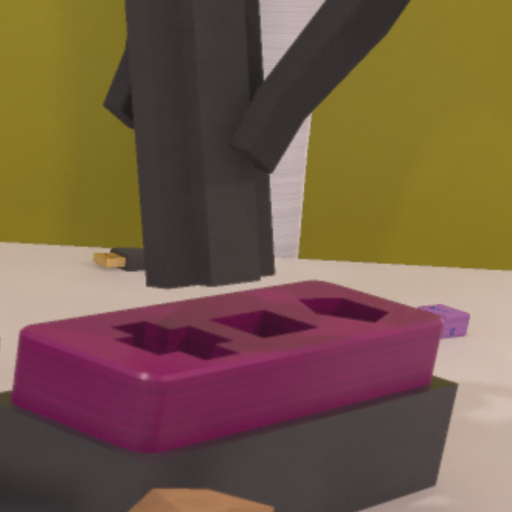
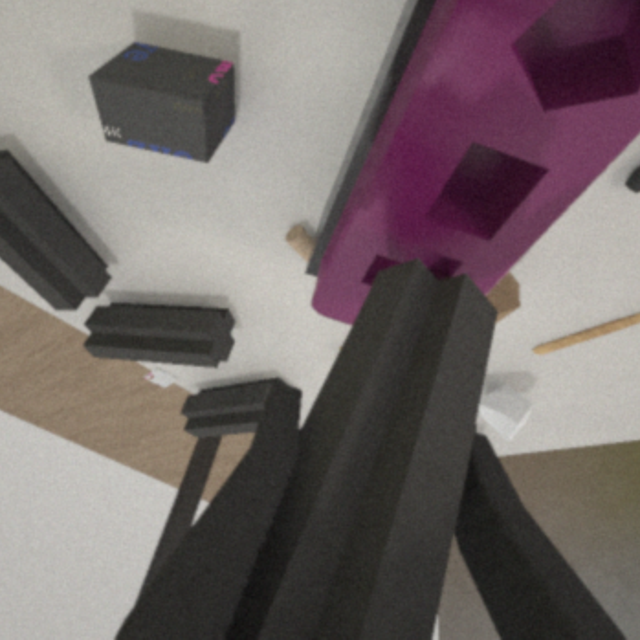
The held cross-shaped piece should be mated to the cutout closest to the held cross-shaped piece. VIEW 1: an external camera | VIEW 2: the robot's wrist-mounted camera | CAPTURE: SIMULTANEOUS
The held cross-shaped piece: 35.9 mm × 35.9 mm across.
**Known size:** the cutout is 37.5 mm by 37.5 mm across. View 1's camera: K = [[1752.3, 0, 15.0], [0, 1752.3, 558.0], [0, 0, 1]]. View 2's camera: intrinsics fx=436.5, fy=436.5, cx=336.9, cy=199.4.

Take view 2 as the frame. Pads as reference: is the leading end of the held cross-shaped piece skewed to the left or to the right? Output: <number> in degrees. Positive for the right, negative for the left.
18
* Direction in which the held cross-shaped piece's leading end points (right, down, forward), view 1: [0.09, 0.97, 0.24]

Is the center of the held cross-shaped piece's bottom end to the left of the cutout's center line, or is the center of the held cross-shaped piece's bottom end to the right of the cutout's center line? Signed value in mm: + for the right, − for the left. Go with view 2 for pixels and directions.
5.5

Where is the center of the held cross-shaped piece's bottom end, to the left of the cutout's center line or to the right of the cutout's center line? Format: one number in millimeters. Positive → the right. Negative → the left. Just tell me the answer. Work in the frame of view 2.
5.5

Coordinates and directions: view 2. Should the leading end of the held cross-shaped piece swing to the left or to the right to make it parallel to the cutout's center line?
Left

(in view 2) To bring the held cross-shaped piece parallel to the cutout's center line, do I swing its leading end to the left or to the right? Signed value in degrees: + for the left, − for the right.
14
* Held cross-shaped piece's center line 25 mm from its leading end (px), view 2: (409, 373)
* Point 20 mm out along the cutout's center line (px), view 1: (184, 275)
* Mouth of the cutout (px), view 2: (416, 284)

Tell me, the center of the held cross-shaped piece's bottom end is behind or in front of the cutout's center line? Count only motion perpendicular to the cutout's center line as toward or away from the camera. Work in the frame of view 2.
In front

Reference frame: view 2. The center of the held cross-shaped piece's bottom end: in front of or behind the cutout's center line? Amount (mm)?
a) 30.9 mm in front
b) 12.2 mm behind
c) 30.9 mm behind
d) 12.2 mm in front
d
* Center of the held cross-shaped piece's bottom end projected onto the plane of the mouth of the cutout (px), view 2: (432, 263)

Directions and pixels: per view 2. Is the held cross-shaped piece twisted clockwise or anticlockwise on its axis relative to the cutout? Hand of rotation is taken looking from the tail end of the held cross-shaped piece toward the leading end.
Clockwise

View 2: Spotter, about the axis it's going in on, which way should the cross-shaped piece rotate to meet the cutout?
Counterclockwise
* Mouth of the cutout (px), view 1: (174, 340)
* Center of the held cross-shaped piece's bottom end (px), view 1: (210, 281)
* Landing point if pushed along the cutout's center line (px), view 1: (201, 335)
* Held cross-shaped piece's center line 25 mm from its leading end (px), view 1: (205, 197)

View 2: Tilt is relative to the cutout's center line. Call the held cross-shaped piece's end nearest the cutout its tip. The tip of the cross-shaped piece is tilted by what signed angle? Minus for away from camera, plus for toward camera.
-4°

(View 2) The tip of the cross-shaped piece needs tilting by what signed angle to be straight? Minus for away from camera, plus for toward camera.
+4°
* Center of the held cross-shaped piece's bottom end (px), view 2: (432, 305)

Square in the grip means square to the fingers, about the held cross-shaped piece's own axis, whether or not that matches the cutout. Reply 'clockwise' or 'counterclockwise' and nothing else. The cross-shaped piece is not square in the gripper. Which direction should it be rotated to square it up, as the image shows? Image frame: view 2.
counterclockwise

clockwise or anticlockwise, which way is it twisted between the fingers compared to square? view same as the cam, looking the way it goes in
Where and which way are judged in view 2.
clockwise

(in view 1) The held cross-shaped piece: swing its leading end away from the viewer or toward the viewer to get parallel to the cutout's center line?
Away

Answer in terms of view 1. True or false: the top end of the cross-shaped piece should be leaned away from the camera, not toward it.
False

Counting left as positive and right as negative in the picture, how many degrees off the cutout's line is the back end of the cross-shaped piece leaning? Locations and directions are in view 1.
13°

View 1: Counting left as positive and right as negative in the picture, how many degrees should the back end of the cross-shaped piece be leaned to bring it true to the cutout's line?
-13°
